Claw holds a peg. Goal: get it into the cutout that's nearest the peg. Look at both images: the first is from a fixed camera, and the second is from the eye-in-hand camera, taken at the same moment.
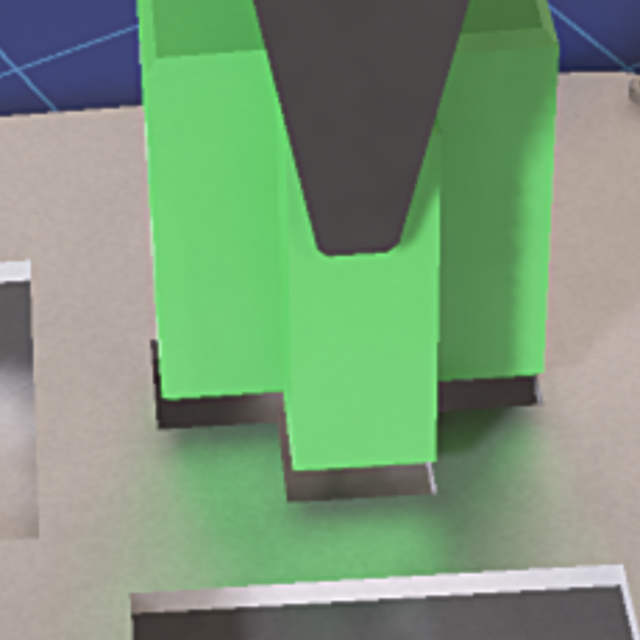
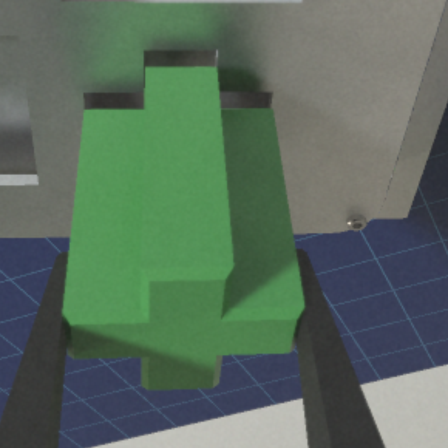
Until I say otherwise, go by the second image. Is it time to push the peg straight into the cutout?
Yes. It's lined up and straight, so guide it straight in.

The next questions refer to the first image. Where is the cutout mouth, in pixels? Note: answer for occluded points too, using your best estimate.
(342,371)

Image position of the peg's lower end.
(345,352)

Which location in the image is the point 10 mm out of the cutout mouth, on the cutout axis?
(341,291)

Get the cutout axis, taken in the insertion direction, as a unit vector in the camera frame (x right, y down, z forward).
[0.12, 0.76, 0.64]

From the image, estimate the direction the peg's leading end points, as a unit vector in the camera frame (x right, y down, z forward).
[0.12, 0.76, 0.64]

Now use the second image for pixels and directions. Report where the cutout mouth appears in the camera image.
(178,115)

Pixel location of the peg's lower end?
(178,126)

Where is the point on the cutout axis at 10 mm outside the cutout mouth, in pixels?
(179,158)

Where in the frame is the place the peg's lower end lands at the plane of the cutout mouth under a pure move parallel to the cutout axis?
(178,116)

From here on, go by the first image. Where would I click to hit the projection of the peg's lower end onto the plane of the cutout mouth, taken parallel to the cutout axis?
(345,371)

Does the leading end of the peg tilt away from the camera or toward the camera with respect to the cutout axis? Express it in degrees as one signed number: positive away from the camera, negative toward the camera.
0
